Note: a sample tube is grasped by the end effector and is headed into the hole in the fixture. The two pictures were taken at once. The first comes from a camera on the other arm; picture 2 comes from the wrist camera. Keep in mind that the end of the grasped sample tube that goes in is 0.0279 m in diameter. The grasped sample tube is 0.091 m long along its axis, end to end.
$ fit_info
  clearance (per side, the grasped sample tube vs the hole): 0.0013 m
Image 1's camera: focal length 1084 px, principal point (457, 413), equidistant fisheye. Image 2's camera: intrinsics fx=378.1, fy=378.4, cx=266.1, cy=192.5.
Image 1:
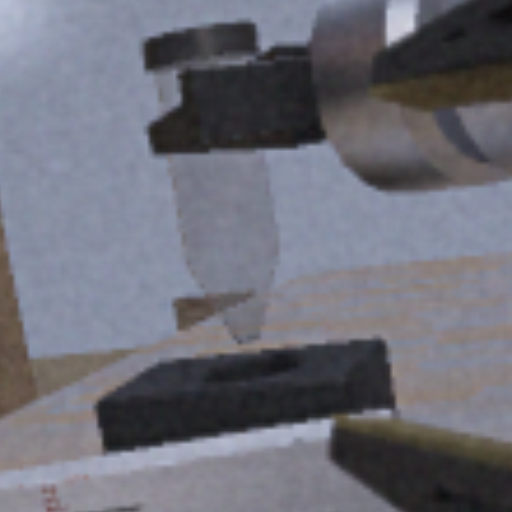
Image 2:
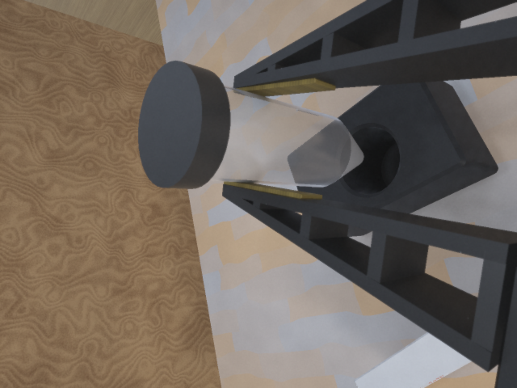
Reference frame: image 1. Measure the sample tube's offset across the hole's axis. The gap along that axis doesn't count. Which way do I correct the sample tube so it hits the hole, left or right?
left

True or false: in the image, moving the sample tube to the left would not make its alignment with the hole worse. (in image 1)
True
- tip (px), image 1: (247, 340)
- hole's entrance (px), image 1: (250, 368)
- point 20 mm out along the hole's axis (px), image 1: (238, 302)
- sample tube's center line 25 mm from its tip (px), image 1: (233, 257)
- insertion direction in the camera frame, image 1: [0.13, 0.95, 0.27]
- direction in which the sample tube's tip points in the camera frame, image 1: [0.13, 0.95, 0.27]
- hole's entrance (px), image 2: (366, 160)
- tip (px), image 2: (356, 157)
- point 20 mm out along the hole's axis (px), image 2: (339, 156)
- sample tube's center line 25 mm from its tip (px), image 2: (320, 151)
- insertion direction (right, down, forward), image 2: [0.72, 0.03, 0.69]
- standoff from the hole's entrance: 8.5 mm
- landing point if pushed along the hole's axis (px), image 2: (367, 159)
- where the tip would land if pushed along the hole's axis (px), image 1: (252, 368)
